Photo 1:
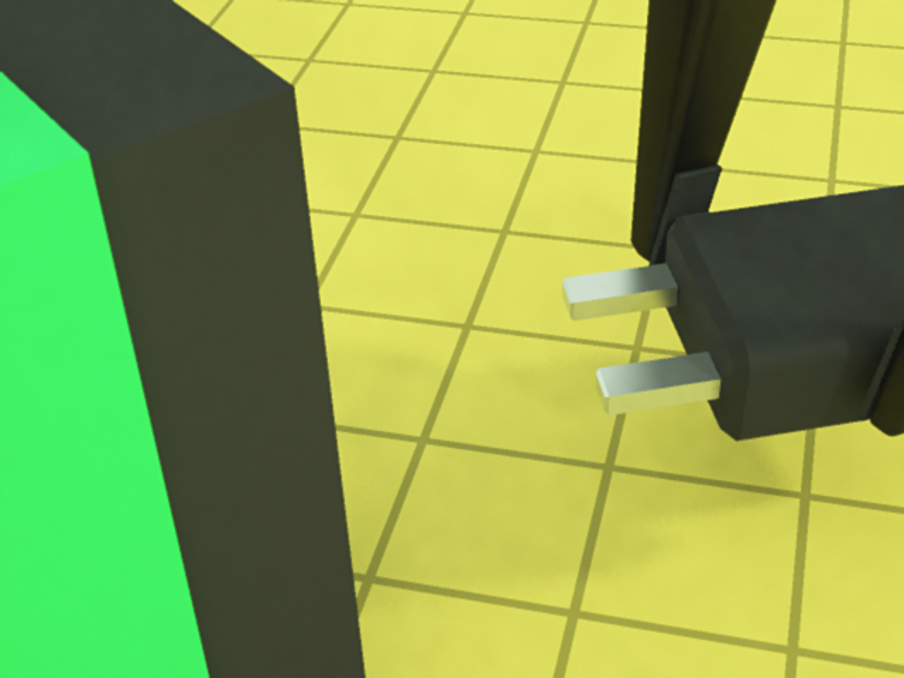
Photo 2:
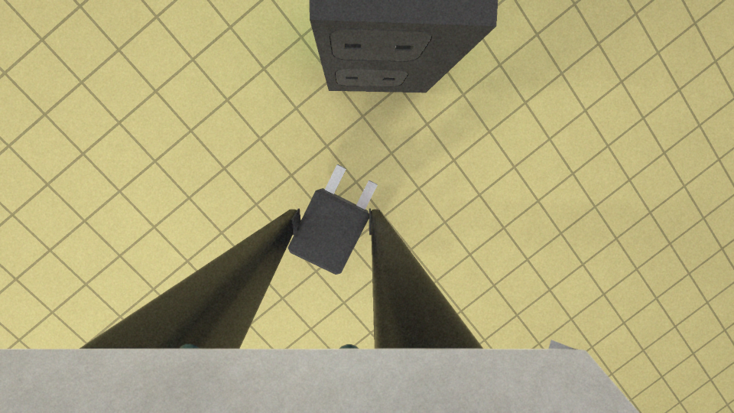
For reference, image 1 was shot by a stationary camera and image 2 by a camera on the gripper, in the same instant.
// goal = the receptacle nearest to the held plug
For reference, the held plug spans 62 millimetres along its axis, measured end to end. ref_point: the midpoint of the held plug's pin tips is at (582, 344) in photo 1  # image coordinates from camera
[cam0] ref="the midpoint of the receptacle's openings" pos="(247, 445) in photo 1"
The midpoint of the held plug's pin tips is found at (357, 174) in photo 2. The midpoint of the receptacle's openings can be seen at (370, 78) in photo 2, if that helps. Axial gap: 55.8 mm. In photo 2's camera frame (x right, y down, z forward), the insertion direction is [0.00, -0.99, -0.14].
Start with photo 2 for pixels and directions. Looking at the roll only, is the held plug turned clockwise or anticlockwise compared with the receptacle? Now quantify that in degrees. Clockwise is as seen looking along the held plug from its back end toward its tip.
Anticlockwise, 3°
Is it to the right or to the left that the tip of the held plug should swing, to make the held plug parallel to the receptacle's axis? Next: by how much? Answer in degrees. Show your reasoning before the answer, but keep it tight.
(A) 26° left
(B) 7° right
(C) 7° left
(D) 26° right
Tip at (357, 174)
50 mm back along its center line: (322, 244)
If it were straight, that would be at (357, 251)
The difference has a component of 34.4 px to the left
At about 1.54 px/mm, that's 34.4 / 1.54 = 22.3 mm
Its back end leans asin(22.3 / 50) = 26° that way, so its tip points to the right
Answer: A
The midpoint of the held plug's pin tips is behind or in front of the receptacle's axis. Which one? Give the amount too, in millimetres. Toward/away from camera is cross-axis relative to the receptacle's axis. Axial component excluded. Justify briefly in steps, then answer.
Photo 2: tip at (357, 174), receptacle at (370, 78)
Photo 1: tip at (582, 344), receptacle at (247, 445)
Let g be the gap along the axis, d the offset away from photo 2's camera, and s the offset to the right in photo 2
s ≈ -7.7 mm
In photo 2 it looks 55.0 mm out along the axis: 0.96 g + 0.27 d + 0.01 s = 55.0
In photo 1 it looks 9.1 mm across the axis (down is positive): 0.68 d - 0.74 s = 9.1
Solving: g = 56.0 mm, d = 5.0 mm
Answer: Behind, 5.0 mm
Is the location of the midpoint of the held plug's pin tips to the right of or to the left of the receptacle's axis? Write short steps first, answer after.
Tip at (357, 174), receptacle at (370, 78)
Gap along the axis ≈ 55.8 mm
Pushed straight in, it lands at (357, 81)
Its miss has a component of 12.9 px to the left
Scale that way ≈ 1.68 px/mm
Offset = 12.9 / 1.68 = 7.7 mm
Answer: Left
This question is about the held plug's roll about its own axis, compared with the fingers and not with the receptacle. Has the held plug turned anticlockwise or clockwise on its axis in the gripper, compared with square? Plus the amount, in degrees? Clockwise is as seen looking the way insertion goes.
Clockwise, 1°
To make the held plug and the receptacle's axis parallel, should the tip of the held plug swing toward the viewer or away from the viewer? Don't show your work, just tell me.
Toward
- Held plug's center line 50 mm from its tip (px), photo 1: (884, 298)
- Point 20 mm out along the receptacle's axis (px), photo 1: (365, 387)
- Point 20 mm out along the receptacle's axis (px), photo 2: (370, 114)
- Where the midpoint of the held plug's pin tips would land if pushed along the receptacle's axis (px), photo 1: (279, 503)
